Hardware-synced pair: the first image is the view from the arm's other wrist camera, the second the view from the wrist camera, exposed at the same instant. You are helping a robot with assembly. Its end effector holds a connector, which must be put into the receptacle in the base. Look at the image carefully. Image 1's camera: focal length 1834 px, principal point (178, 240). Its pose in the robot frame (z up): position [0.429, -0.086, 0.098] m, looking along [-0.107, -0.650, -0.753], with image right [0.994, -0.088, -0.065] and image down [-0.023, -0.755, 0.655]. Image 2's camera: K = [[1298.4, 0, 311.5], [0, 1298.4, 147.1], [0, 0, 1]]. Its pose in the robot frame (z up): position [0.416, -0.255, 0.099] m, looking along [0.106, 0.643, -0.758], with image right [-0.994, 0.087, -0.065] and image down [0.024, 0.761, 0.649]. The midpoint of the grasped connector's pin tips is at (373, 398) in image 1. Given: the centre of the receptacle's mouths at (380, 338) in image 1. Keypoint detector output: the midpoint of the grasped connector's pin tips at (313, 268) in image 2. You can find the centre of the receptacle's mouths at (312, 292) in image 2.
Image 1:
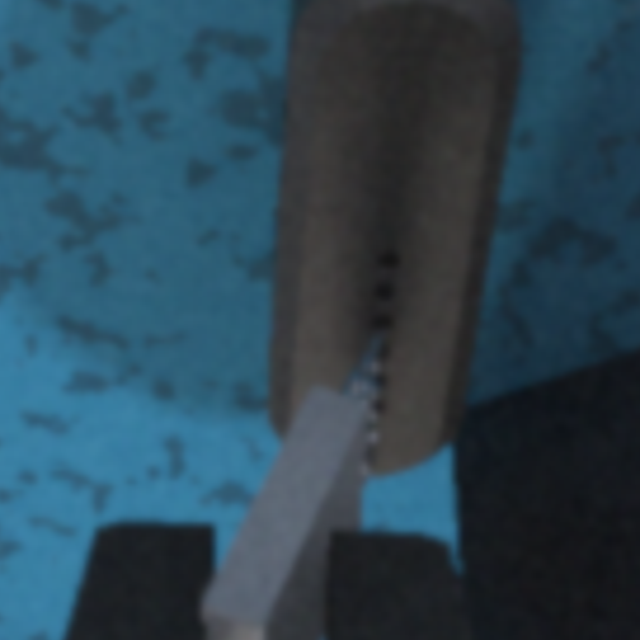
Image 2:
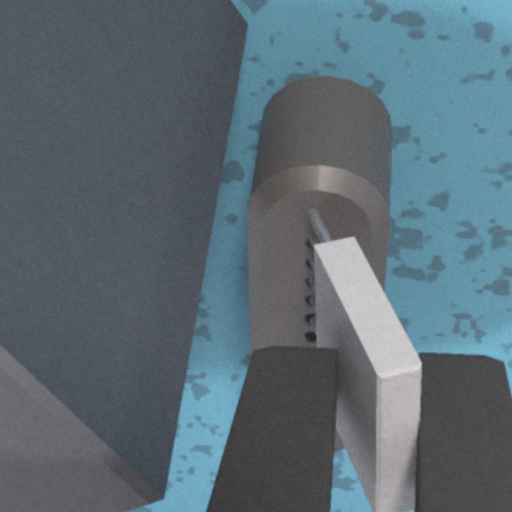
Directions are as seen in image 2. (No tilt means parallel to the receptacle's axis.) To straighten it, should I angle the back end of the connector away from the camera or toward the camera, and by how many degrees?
Away from the camera, 8 degrees
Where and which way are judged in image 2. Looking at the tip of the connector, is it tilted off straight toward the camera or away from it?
Away
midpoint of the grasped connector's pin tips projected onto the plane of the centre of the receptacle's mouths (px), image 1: (373, 387)
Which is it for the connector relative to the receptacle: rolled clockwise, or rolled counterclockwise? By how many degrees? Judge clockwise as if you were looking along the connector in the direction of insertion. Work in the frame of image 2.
counterclockwise, 1°
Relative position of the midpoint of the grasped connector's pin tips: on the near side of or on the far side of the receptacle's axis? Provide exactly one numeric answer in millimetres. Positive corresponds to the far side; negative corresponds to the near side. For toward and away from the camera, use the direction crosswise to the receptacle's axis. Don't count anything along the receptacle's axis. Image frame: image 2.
-4.4
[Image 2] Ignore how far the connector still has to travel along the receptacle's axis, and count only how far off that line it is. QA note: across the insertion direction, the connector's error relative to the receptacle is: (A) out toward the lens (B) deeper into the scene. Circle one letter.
A
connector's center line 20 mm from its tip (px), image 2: (386, 421)
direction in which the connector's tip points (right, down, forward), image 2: [-0.29, -0.54, 0.79]
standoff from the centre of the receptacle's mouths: 1.0 mm
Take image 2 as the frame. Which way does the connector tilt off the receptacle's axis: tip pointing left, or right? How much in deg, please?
left, 20°
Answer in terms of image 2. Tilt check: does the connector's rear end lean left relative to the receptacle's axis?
no
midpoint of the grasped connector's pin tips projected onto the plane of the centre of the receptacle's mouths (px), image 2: (314, 260)
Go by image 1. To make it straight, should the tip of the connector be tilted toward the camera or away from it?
The tip should be tilted 5° away from the camera.
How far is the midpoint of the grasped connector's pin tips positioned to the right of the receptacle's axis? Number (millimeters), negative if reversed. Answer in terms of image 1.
-0.5
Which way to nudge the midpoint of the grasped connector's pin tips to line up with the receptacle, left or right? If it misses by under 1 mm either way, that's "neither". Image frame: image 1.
neither
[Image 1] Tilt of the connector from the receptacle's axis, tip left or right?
right
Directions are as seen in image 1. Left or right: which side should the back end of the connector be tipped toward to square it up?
Right
